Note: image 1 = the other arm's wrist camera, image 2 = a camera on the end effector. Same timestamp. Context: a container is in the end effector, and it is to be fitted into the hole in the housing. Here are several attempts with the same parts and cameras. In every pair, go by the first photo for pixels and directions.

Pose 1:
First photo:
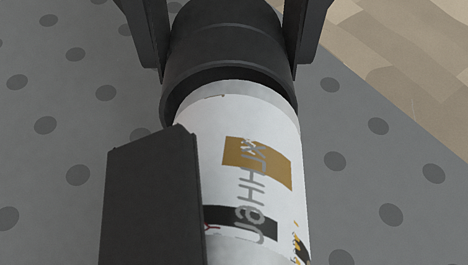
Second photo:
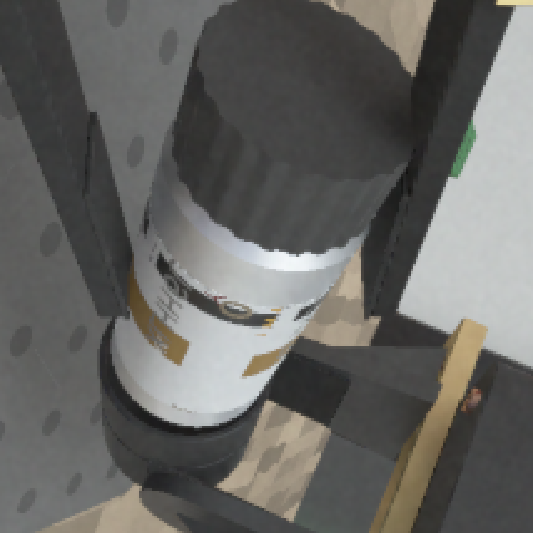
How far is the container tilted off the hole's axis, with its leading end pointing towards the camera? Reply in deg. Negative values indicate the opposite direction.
-7
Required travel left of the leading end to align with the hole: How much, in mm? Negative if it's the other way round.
1.9
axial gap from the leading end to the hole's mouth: 3.5 mm

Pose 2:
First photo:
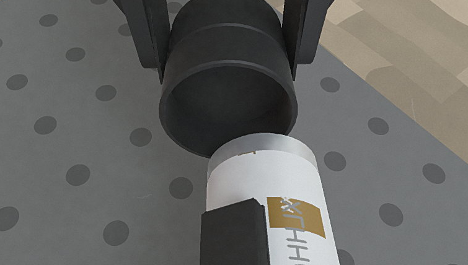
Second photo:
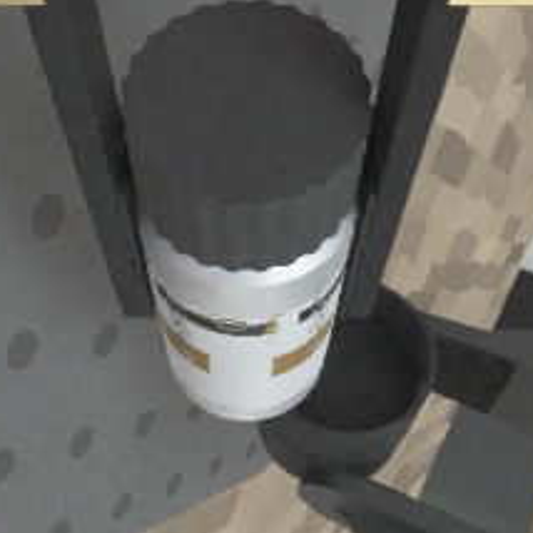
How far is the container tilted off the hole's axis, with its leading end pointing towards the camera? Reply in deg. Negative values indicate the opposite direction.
0
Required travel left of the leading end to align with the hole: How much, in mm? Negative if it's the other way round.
7.1
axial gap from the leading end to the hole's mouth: 0.7 mm

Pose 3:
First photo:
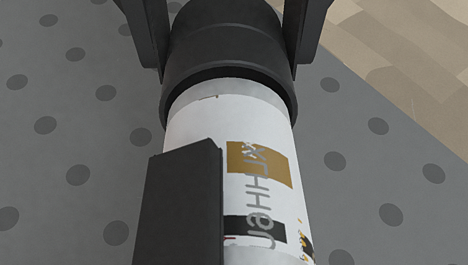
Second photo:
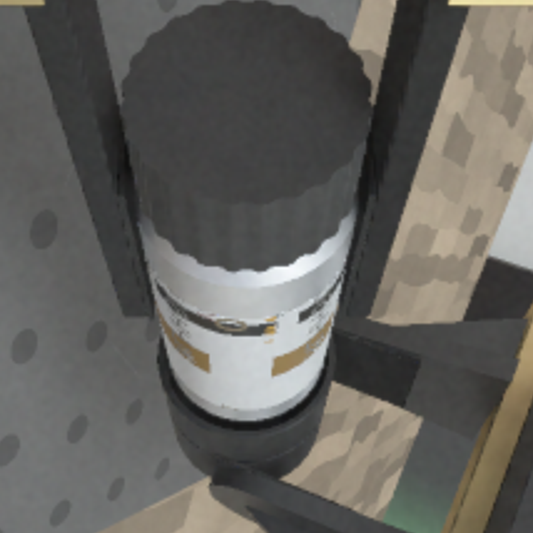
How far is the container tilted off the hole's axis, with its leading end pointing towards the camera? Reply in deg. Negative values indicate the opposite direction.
0
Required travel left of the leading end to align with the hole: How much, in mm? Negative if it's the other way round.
0.0
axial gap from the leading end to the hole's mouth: 0.3 mm

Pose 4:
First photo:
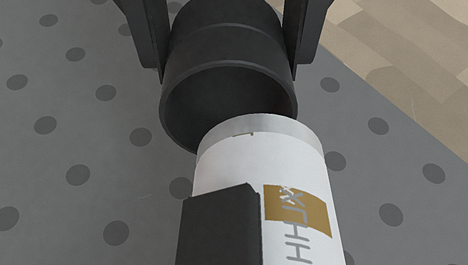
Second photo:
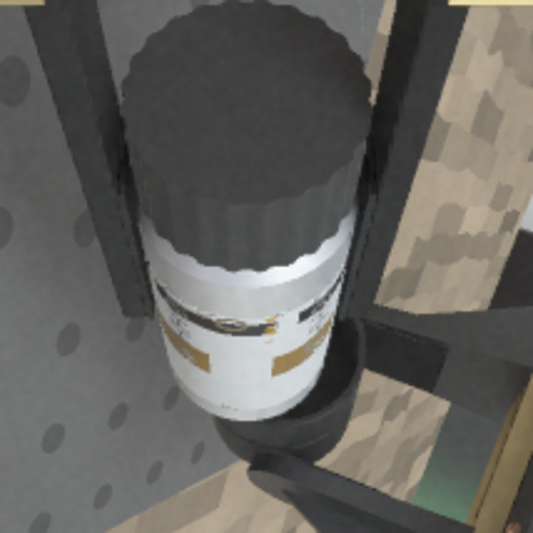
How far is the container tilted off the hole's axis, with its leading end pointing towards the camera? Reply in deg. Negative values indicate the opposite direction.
-2
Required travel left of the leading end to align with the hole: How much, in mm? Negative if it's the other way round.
6.4
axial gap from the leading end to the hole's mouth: 7.2 mm
